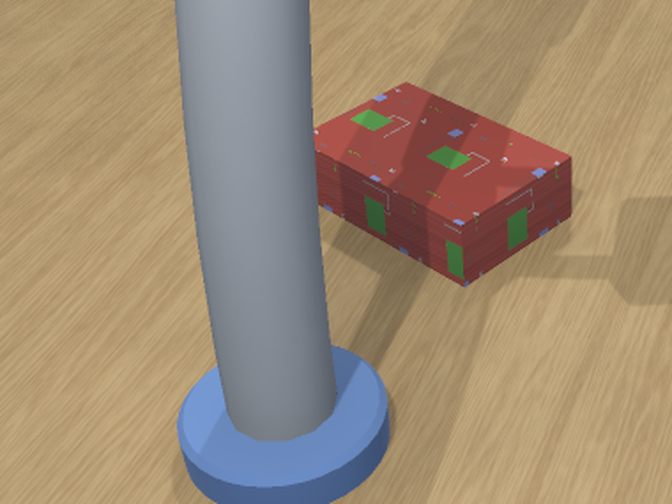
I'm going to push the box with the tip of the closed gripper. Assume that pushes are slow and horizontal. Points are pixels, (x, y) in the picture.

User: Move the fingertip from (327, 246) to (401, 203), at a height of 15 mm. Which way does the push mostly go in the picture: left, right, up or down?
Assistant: right

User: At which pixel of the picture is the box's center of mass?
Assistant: (433, 177)

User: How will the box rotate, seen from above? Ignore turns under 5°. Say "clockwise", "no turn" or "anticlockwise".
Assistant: no turn
